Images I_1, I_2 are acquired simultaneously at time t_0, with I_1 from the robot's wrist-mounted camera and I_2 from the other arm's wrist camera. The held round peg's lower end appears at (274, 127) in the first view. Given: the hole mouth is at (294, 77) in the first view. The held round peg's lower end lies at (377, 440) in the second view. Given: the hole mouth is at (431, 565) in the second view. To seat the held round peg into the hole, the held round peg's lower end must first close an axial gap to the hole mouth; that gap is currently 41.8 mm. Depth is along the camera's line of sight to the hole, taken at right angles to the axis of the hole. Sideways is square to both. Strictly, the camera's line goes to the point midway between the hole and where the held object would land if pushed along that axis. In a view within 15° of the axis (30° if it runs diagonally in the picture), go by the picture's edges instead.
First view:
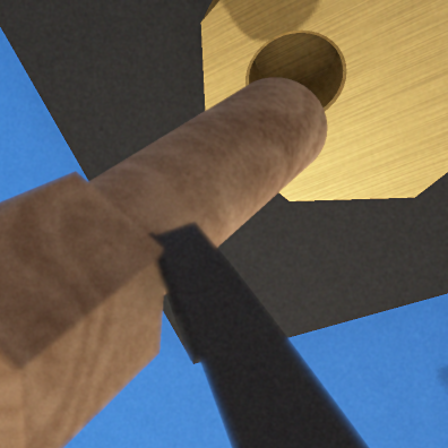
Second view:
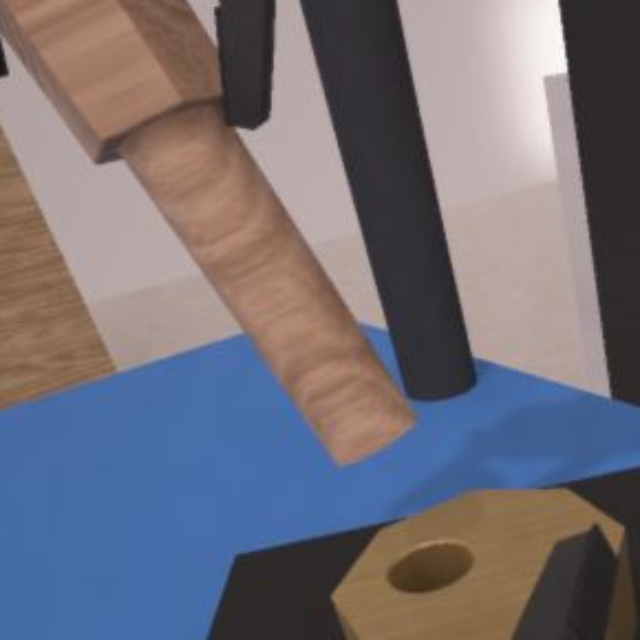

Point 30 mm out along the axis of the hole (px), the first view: (294, 109)
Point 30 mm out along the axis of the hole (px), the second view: (405, 477)
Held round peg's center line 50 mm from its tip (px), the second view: (262, 266)
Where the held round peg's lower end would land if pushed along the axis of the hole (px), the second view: (416, 566)
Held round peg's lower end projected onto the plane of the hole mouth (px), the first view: (277, 81)
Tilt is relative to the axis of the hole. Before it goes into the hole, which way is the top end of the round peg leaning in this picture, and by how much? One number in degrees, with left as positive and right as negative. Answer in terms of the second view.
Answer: 16°
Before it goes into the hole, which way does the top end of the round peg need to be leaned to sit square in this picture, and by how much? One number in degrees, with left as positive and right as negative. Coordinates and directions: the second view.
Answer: -16°
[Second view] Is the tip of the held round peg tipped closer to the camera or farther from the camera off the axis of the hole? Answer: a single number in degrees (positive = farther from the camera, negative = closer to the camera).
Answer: -12
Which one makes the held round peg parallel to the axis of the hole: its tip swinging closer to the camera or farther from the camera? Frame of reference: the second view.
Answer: Farther
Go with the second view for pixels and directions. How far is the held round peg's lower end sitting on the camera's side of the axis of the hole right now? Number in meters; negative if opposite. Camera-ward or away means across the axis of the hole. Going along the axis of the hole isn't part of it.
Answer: -0.0019
